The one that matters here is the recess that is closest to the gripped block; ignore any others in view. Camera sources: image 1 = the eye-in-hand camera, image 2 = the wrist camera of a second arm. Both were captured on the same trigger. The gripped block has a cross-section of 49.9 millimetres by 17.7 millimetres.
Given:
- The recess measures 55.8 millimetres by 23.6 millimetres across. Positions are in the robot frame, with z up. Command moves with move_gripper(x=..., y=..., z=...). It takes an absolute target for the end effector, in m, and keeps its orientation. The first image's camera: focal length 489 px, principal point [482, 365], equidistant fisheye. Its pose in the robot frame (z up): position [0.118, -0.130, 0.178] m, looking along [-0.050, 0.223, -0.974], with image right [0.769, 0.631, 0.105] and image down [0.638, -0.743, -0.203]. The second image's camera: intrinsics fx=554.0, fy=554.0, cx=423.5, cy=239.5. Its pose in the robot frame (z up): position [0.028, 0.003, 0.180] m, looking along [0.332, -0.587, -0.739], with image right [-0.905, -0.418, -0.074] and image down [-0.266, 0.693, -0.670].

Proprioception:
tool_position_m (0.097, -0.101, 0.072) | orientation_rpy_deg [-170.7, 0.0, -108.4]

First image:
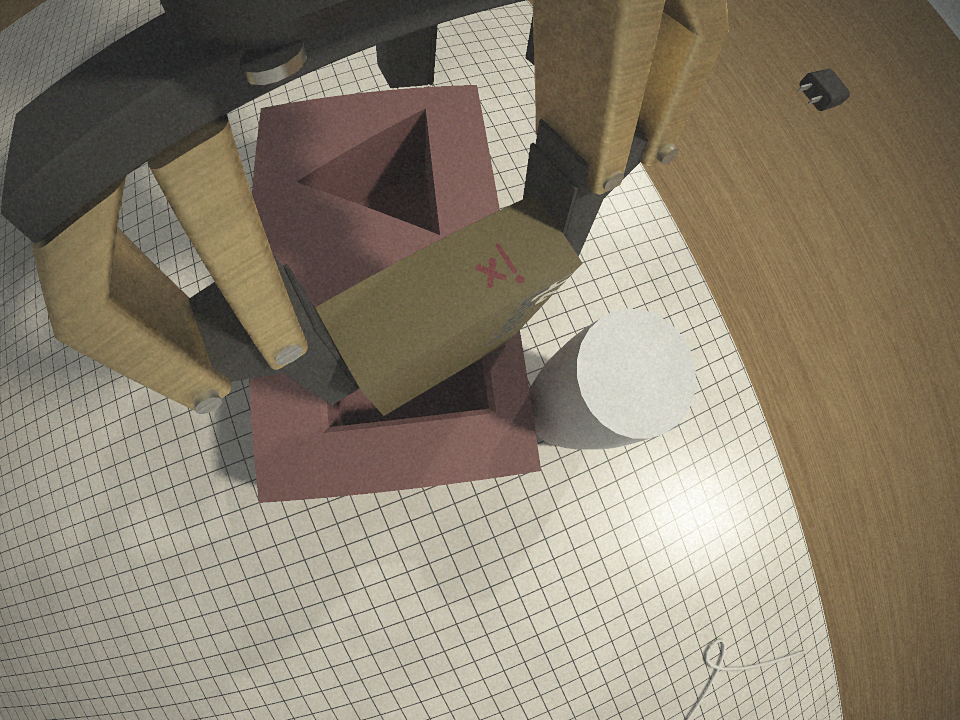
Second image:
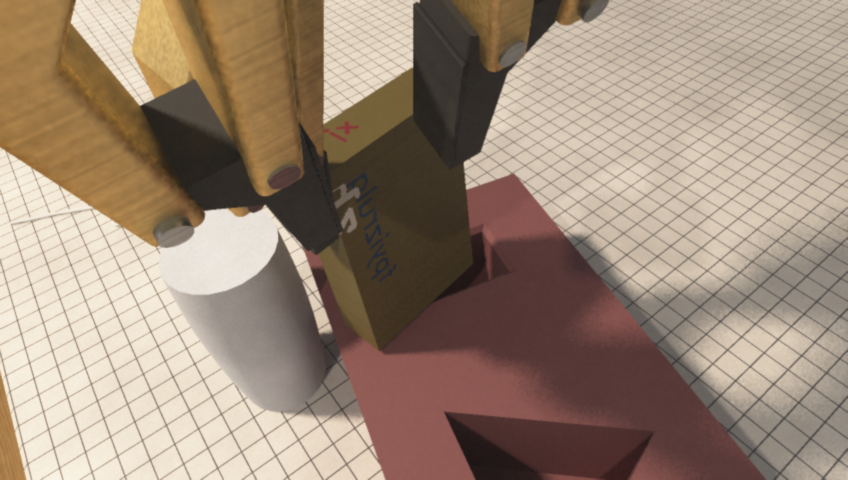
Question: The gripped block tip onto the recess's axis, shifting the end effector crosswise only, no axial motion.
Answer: move_gripper(x=0.095, y=-0.114, z=0.072)

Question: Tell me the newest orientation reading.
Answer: [-170.7, 0.0, -108.4]
